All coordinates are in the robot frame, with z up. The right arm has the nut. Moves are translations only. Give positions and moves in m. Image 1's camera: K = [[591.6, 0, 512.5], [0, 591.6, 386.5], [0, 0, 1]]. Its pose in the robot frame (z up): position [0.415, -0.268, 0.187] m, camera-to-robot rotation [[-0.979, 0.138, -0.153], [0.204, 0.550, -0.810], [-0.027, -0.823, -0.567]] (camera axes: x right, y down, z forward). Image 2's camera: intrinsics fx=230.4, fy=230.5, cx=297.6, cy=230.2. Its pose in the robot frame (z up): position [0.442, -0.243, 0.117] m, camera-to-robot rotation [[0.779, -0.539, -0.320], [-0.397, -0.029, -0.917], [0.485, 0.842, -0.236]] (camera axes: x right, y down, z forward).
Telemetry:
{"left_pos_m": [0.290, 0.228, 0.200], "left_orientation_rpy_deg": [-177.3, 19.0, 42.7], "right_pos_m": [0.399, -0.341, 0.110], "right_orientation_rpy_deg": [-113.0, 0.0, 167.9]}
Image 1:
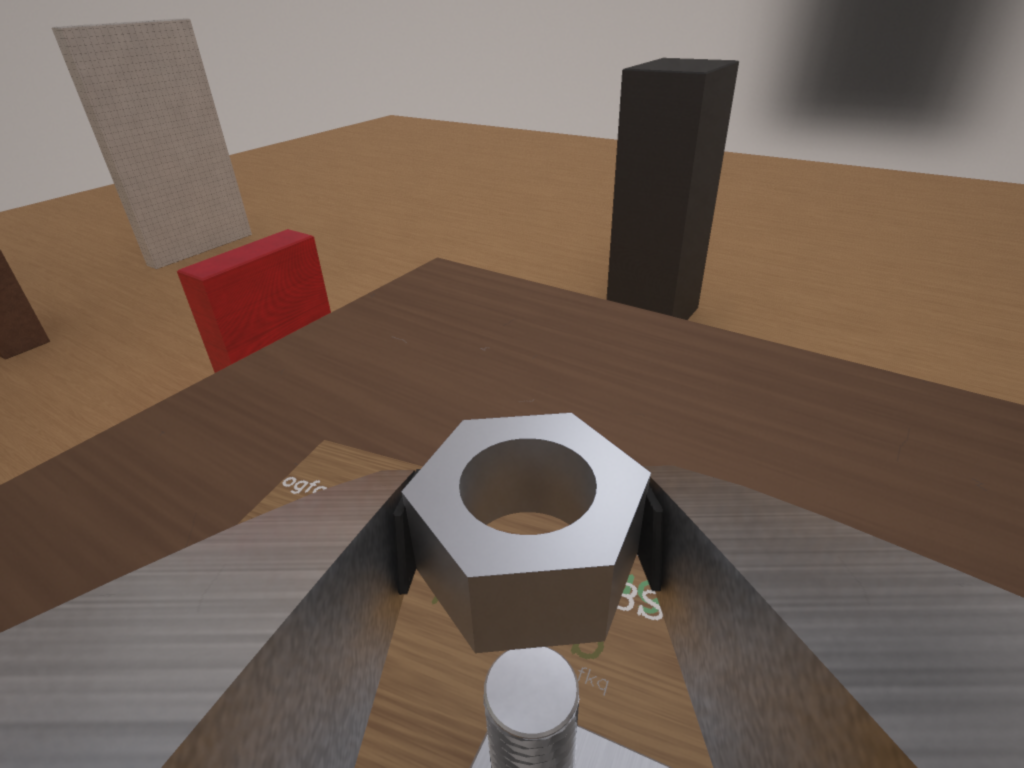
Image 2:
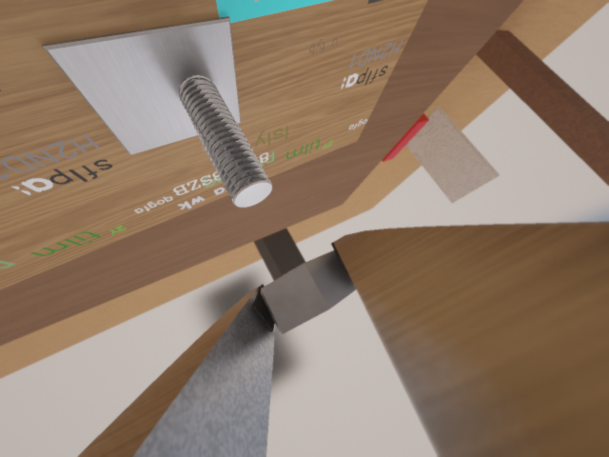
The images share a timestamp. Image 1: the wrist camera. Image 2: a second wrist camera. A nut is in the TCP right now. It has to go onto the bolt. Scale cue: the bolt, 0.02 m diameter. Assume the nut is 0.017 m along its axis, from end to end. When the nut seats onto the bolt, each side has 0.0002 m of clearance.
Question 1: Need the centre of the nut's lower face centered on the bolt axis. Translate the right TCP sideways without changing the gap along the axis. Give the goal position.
[0.399, -0.341, 0.110]
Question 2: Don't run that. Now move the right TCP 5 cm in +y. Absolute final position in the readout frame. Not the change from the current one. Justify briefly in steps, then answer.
Now at [0.399, -0.341, 0.110]
Move by [0.000, 0.050, 0.000]
x: 0.399 + 0.000 = 0.399
y: -0.341 + 0.050 = -0.291
z: 0.110 + 0.000 = 0.110
So: [0.399, -0.291, 0.110]
